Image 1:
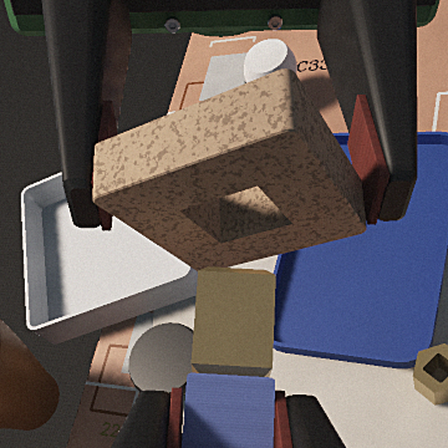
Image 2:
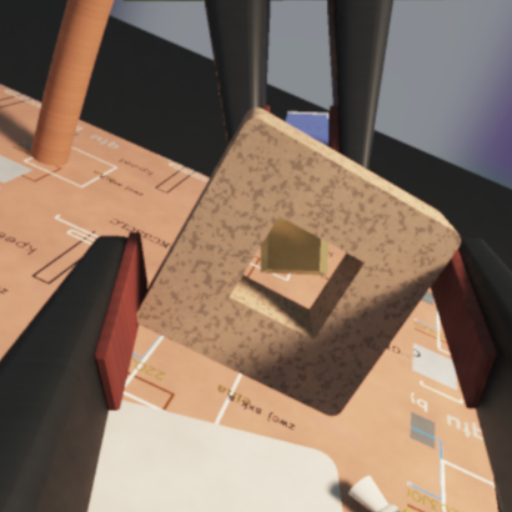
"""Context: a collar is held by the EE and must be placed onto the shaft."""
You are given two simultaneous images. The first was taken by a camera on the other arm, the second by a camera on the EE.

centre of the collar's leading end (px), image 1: (237, 217)
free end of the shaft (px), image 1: (236, 279)
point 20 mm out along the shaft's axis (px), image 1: (240, 195)
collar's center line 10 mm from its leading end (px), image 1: (235, 175)
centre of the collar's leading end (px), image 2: (294, 254)
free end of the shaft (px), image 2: (294, 246)
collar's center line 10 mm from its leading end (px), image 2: (296, 274)
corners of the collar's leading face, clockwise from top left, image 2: (252, 102), (446, 215), (329, 383), (145, 291)
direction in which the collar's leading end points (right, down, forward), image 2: [-0.04, -0.30, 0.95]
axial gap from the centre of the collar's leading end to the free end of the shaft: 12.7 mm
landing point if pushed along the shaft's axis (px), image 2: (296, 231)
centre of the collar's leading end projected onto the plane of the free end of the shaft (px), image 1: (234, 272)
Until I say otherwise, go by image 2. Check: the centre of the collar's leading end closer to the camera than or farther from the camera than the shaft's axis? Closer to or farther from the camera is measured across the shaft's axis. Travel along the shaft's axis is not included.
closer
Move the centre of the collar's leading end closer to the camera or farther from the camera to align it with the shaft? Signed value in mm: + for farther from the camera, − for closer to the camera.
3.5
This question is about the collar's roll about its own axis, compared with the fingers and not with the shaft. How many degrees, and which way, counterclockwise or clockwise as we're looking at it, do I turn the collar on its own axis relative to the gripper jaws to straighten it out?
29 degrees counterclockwise
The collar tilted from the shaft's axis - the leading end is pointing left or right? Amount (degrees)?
left, 5 deg
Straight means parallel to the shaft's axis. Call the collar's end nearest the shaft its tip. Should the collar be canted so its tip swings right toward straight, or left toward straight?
Right
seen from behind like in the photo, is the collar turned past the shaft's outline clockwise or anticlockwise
clockwise
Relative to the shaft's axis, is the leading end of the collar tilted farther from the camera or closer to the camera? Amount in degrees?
farther, 1 deg
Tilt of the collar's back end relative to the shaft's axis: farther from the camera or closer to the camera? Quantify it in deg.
closer, 1 deg
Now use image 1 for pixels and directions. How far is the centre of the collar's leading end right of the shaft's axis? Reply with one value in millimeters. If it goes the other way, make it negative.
-0.4
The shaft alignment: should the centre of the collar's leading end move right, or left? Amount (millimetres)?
right, 0.4 mm
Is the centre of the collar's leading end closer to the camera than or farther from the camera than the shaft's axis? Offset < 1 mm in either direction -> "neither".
closer
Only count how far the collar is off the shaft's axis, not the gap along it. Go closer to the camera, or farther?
Farther.
